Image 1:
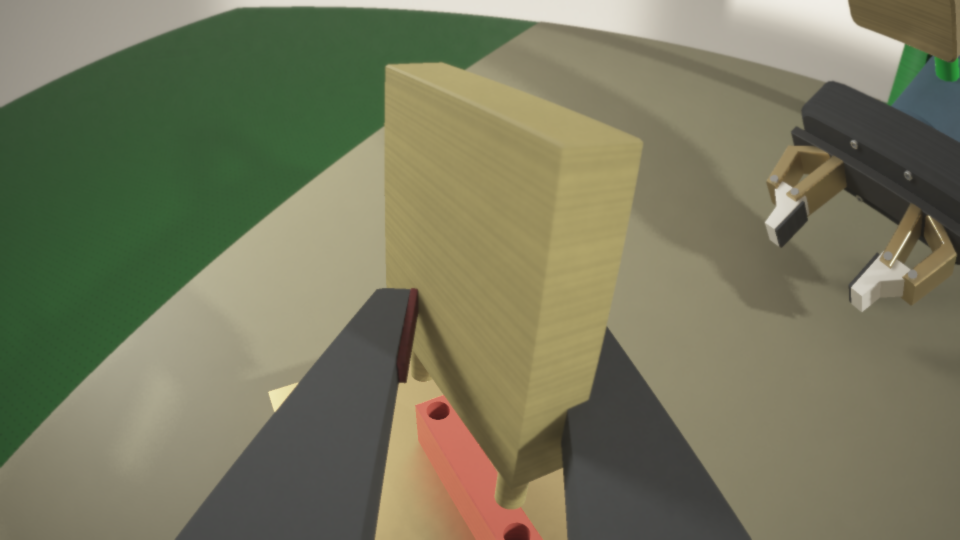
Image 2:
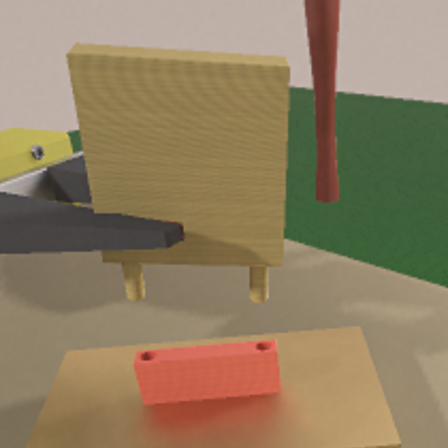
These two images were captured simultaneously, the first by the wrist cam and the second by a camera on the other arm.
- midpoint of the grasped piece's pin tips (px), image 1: (461, 431)
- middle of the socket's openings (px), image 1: (474, 468)
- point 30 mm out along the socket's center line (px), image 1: (477, 393)
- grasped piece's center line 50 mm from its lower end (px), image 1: (475, 227)
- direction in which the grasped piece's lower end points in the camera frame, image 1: [-0.07, 0.87, 0.49]
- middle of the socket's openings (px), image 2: (206, 351)
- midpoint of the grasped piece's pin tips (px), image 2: (198, 298)
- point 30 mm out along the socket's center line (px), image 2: (192, 272)
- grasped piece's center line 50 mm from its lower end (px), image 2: (188, 148)
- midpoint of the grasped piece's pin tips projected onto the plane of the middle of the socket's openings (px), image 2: (206, 346)
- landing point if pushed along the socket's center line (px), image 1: (461, 474)

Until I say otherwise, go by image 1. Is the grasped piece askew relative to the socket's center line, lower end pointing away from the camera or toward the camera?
toward

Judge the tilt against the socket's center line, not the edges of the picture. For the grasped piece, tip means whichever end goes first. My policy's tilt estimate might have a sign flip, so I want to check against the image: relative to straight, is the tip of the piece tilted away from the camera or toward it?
The tip is tilted toward the camera.

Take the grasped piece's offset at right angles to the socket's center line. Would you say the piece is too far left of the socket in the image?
Yes

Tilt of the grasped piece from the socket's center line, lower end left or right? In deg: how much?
left, 1.8°

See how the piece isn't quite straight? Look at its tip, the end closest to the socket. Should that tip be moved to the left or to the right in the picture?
Right

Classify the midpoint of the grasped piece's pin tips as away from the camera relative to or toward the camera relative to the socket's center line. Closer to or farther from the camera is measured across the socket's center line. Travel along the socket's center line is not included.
toward

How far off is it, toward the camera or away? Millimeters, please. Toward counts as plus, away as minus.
+2.0 mm

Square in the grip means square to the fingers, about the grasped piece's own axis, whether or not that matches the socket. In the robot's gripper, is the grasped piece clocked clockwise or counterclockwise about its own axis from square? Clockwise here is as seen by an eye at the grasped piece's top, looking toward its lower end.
counterclockwise

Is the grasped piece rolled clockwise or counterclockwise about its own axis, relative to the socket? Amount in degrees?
clockwise, 0.3°

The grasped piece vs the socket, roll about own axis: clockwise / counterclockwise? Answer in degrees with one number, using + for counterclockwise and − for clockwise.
-0.3
